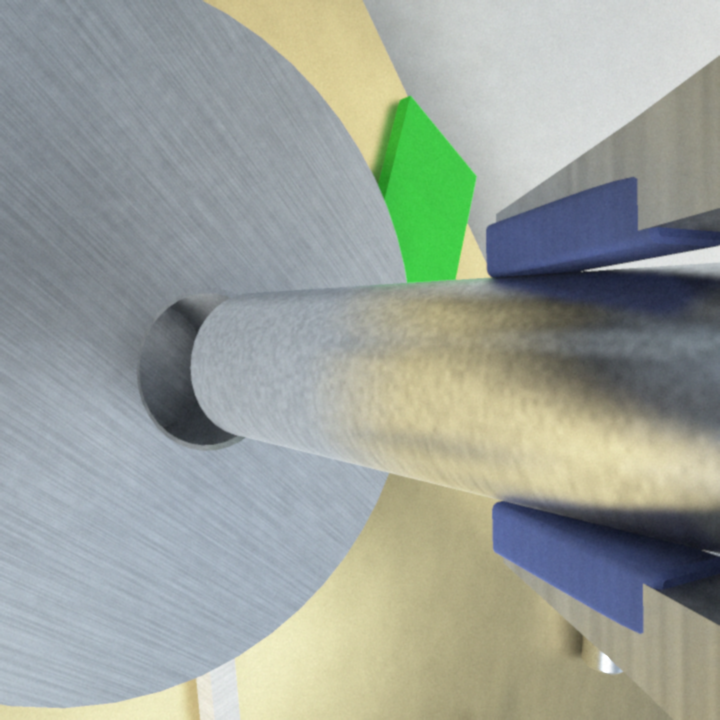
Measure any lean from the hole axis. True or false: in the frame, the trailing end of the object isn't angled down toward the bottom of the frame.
False
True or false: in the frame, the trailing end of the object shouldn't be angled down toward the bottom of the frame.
True
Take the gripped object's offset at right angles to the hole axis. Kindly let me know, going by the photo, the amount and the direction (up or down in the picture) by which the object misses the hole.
Up, 1.3 mm
